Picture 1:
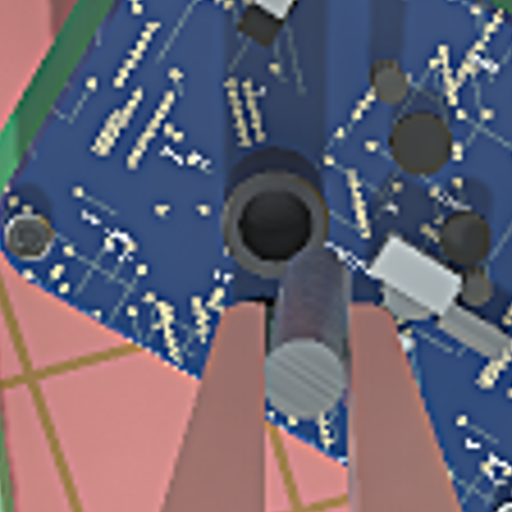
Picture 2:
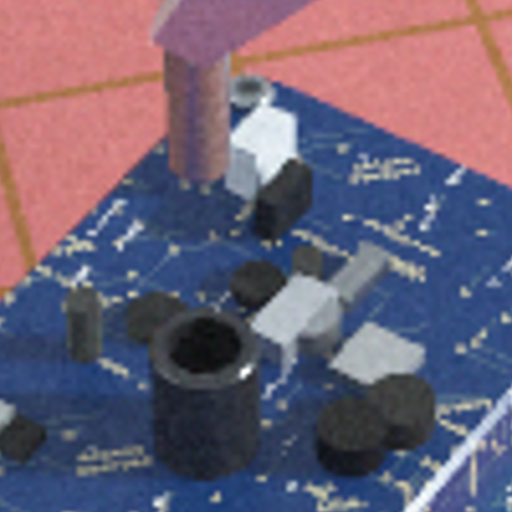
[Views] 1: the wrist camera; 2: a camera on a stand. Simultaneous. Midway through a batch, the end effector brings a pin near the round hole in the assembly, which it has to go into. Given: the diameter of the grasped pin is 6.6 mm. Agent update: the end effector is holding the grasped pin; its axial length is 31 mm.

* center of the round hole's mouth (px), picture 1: (275,225)
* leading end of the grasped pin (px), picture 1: (316,280)
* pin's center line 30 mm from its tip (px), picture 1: (303,374)
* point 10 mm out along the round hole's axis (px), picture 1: (276,246)
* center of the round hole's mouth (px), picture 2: (204,345)
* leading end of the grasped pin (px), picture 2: (200,159)
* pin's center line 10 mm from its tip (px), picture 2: (197,93)
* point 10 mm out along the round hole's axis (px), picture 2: (202,282)
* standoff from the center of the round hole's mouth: 24.7 mm
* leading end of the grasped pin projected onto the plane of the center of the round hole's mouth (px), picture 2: (204,320)
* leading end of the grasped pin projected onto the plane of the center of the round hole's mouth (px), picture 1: (309,224)
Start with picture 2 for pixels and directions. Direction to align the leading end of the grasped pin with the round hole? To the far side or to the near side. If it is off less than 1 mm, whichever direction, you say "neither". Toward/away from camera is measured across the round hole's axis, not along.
near side
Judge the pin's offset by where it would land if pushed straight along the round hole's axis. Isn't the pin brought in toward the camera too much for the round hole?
No
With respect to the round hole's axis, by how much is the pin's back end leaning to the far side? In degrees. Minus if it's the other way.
-3.8
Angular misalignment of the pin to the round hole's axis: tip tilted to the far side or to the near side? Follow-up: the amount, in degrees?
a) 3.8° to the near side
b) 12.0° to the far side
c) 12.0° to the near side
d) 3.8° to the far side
d
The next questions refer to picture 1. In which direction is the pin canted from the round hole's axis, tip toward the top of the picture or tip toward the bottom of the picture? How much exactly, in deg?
down, 0.1°
